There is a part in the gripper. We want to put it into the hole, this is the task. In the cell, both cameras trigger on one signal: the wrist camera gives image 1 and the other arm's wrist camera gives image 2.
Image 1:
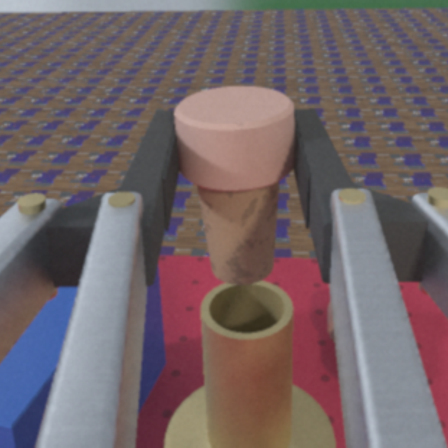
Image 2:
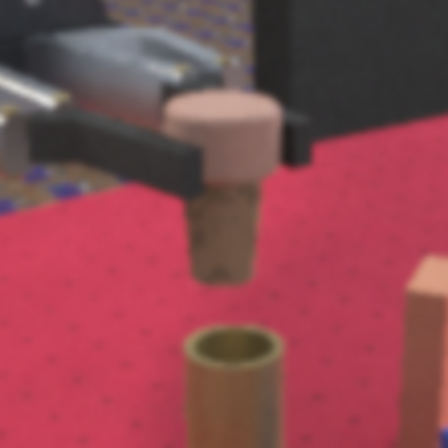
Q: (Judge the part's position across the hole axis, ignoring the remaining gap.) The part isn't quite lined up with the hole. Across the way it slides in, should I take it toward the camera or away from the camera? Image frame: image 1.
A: away

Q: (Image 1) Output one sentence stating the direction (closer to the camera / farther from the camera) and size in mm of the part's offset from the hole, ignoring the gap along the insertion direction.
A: The part is 6 mm closer to the camera.

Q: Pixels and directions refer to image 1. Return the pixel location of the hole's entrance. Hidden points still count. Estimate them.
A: (246, 307)

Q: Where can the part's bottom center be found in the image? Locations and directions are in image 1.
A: (242, 265)

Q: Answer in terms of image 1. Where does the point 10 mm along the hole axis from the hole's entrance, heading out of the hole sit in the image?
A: (246, 276)

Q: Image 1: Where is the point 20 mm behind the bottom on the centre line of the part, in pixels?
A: (238, 195)

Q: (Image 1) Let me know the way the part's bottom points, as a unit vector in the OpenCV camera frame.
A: [0.05, 0.94, 0.33]

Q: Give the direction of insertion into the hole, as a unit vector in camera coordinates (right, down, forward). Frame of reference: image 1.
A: [0.02, 0.94, 0.33]

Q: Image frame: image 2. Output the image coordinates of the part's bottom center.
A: (221, 275)

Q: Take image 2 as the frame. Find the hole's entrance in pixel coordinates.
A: (234, 345)

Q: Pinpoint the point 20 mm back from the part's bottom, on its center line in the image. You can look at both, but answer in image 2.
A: (222, 199)

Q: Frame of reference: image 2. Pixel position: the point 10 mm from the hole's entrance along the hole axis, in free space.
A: (233, 309)

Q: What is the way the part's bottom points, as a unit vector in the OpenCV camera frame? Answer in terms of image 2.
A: [0.01, 0.88, 0.48]

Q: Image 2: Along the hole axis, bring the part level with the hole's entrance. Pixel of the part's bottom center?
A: (222, 337)

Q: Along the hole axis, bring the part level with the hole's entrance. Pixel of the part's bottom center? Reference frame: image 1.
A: (243, 320)

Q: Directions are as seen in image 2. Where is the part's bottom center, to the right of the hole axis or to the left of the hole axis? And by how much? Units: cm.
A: 0.3 cm left

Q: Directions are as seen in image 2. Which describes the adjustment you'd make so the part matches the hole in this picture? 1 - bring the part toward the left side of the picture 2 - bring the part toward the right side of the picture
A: 2
